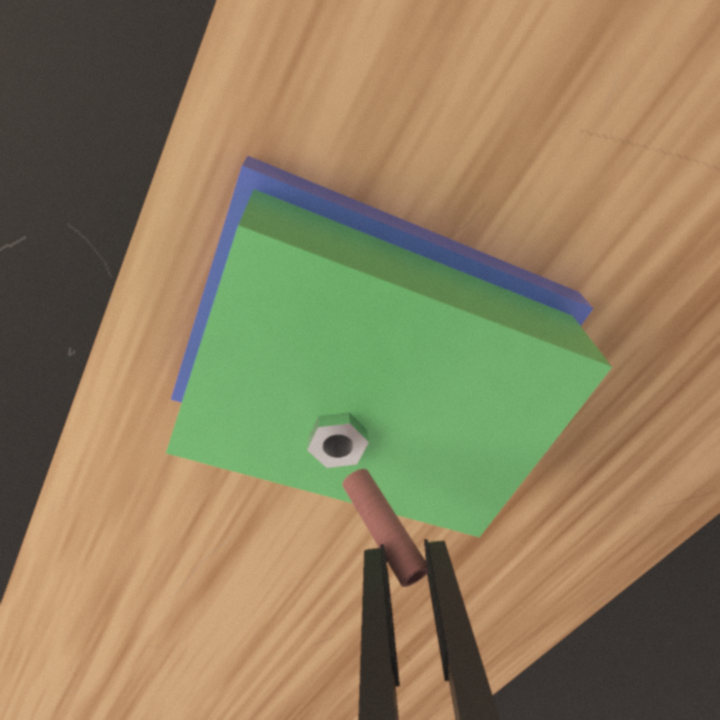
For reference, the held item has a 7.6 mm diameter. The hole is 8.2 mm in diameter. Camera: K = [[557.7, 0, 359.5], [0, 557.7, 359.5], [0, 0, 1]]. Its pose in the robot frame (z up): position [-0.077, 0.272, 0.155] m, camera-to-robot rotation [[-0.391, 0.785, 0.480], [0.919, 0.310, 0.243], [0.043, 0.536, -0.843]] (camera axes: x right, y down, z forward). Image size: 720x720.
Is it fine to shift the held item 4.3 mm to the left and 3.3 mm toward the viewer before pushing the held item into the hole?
Not yet. Tilt the held item's rear end 26° to the left and 15° toward the viewer, pivoting on its tip. Then make that move, and push it straight in.
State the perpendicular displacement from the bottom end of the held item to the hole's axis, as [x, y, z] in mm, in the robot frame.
[-1.3, -5.2, 0.0]
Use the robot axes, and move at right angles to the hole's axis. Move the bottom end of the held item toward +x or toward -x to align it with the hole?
-x
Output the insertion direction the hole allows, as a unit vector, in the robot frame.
[0.00, 0.00, -1.00]
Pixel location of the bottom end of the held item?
[355, 478]
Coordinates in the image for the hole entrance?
[337, 446]
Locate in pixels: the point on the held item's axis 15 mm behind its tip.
[385, 527]
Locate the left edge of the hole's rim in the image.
[322, 446]
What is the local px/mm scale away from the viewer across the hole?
2.9
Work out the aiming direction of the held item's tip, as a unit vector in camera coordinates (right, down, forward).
[-0.48, -0.65, 0.59]
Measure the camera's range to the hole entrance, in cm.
14.8 cm
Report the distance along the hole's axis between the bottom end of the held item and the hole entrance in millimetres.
8.8 mm
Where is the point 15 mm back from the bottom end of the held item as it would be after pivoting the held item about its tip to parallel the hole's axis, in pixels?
[357, 525]
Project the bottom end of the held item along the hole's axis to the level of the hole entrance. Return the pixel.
[354, 455]
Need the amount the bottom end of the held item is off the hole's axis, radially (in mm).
5.4
